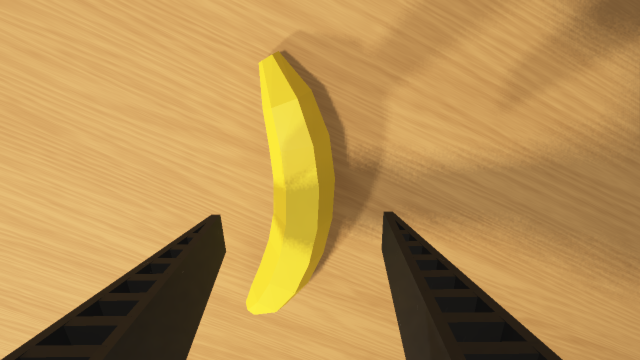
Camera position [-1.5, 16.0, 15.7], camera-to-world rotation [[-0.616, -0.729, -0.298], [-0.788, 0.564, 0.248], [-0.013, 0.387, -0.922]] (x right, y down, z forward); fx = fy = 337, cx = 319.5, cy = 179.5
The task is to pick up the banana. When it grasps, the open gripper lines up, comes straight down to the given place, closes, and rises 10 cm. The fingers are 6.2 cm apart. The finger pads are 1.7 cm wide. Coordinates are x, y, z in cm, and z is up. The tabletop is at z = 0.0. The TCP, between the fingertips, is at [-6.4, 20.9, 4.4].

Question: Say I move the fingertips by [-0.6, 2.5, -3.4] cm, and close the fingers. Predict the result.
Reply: It's held firmly, and lifts cleanly.

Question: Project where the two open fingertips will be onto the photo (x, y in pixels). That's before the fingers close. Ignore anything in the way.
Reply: [215, 232] and [338, 230]

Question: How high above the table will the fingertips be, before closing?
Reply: 1.0 cm
